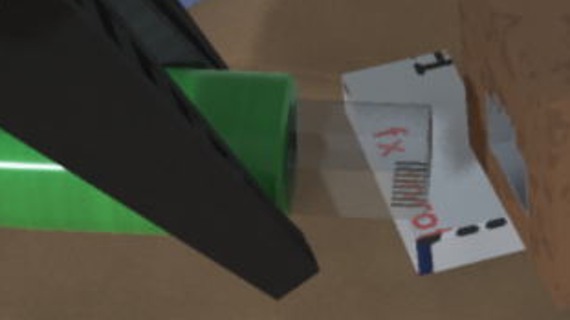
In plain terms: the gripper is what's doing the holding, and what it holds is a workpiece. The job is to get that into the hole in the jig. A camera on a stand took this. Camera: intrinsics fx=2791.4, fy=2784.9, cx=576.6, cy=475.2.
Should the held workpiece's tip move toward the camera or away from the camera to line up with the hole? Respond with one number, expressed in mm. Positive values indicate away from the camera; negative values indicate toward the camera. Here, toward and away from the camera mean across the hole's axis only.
1.3
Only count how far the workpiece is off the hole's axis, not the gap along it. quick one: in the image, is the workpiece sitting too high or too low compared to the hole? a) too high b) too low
a
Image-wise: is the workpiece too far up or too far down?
Too far up
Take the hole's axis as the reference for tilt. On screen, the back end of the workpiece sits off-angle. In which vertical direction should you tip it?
Down
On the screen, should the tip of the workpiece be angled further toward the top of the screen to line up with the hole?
Yes
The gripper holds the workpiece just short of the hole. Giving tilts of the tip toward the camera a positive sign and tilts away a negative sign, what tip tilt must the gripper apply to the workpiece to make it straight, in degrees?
-15°
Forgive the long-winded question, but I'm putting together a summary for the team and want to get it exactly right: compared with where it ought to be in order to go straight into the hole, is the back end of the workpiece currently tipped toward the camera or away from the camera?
Away
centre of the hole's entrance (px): [507, 154]
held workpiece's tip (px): [429, 162]
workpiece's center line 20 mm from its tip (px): [244, 154]
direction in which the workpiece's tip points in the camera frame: [1.00, 0.04, 0.00]
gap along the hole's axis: 8.9 mm
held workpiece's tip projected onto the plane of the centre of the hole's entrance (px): [506, 141]
